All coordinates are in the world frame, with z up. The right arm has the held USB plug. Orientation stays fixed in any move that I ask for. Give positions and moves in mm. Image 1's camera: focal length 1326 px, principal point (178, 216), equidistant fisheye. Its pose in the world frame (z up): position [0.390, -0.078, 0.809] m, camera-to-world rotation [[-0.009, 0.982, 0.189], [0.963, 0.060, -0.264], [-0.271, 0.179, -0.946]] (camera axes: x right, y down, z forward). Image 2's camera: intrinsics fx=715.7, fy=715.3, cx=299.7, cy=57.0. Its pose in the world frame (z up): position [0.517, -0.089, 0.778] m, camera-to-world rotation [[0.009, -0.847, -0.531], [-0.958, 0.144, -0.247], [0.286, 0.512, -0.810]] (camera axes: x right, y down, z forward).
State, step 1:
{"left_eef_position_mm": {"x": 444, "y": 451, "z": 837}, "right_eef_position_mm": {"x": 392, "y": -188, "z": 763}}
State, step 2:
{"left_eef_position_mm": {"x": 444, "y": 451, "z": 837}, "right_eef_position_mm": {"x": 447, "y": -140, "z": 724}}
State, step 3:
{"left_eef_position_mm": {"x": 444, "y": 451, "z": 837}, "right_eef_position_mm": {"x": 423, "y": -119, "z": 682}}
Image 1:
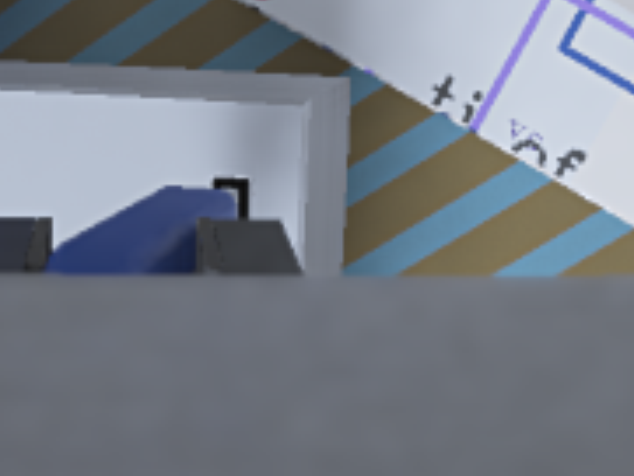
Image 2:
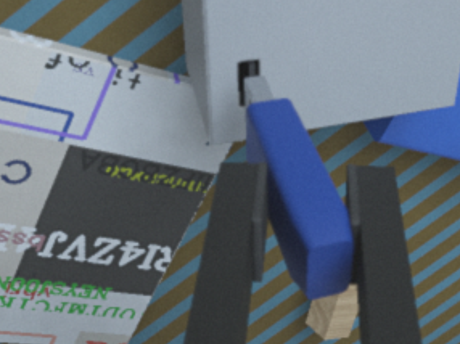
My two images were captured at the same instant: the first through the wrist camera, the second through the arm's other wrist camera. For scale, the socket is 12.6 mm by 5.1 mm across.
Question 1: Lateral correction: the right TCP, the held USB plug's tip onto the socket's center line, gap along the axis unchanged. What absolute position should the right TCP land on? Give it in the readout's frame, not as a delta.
{"x": 423, "y": -119, "z": 682}
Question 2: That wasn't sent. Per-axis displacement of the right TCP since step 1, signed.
{"x": 31, "y": 69, "z": -81}
